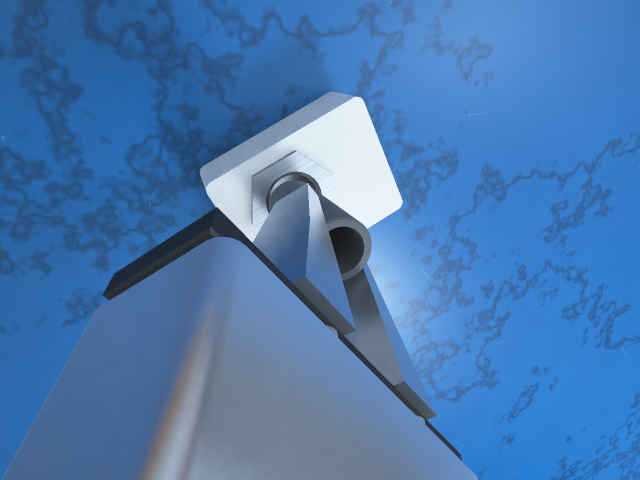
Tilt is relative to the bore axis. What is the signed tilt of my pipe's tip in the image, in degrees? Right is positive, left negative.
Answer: 2°
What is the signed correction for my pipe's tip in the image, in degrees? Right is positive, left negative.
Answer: -2°
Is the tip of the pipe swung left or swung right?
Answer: It's swung right.
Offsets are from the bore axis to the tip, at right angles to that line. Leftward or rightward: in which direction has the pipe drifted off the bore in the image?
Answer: Leftward
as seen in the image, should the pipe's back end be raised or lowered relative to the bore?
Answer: it should be lowered.
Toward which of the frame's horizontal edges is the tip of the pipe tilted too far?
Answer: Toward the bottom edge
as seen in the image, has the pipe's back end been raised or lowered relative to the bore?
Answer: it's been raised.
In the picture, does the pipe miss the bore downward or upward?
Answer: It misses downward in the picture.
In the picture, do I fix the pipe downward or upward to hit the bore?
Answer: Fix it upward in the picture.
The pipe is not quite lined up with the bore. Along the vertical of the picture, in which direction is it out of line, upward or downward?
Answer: Downward
